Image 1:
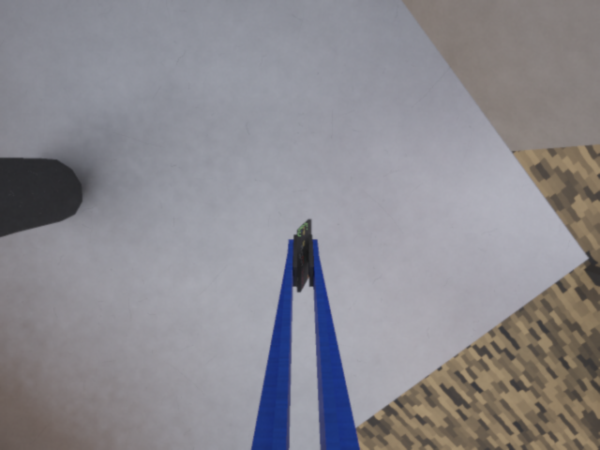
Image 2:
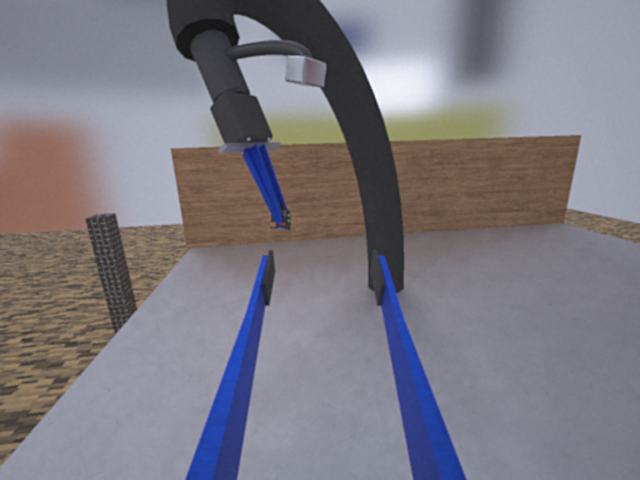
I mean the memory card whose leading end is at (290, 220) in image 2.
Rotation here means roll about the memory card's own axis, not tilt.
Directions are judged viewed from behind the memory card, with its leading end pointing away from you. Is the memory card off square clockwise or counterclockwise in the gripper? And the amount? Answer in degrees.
14° counterclockwise
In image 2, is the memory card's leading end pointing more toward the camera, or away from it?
Toward
